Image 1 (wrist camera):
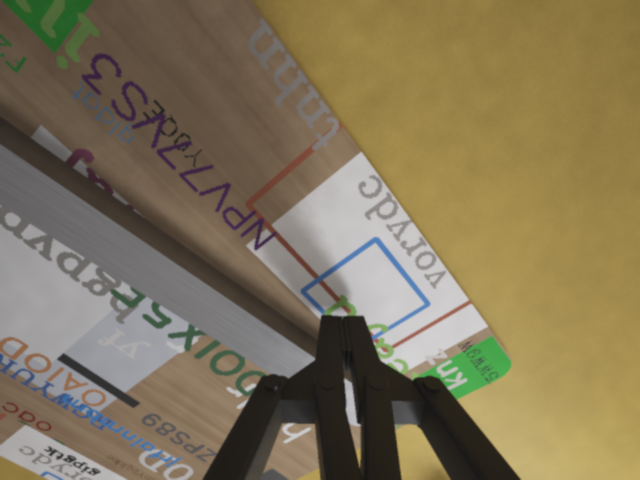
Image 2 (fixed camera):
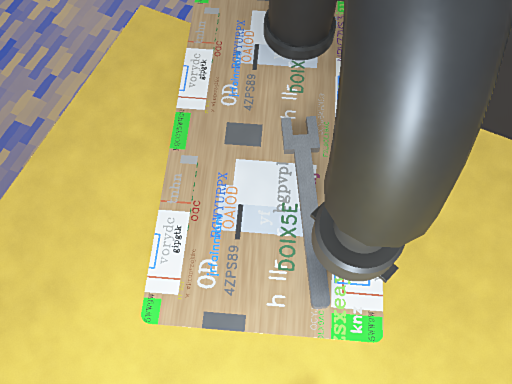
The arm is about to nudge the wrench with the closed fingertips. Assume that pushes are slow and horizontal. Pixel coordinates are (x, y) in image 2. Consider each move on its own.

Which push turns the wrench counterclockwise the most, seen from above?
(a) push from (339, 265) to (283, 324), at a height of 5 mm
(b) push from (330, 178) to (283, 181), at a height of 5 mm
(b)
